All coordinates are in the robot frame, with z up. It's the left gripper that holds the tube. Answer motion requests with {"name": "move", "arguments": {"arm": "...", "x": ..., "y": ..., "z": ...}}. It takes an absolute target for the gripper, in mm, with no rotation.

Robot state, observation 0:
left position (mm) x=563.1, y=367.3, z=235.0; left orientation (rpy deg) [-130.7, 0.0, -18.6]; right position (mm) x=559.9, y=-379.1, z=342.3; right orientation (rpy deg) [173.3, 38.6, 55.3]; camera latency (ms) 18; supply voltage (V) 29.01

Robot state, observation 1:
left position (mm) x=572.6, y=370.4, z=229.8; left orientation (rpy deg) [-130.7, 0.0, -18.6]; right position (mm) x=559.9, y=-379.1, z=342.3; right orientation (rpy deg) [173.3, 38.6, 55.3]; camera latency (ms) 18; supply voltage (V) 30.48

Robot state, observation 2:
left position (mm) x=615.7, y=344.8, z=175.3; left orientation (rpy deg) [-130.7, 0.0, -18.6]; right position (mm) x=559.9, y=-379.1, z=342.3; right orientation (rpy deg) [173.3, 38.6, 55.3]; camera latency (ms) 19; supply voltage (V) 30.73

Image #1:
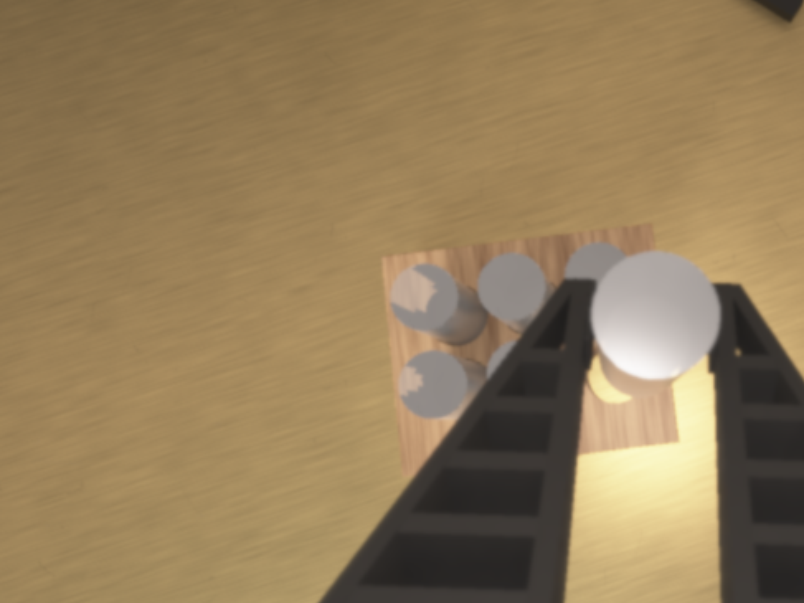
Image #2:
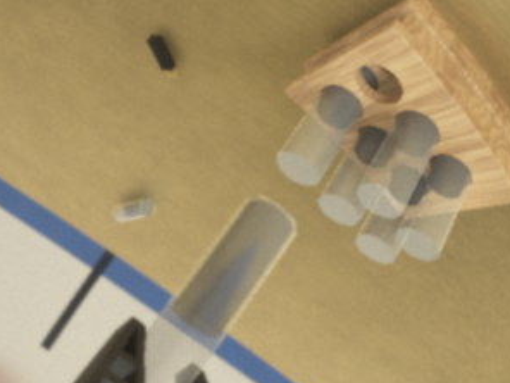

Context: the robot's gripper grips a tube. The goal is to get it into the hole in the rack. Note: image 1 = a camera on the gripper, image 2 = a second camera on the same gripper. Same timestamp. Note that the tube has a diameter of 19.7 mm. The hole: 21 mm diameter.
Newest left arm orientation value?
[-130.7, 0.0, -18.6]
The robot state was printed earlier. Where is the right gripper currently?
x=559.9, y=-379.1, z=342.3
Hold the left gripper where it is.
{"name": "move", "arguments": {"arm": "left", "x": 615.7, "y": 344.8, "z": 175.3}}
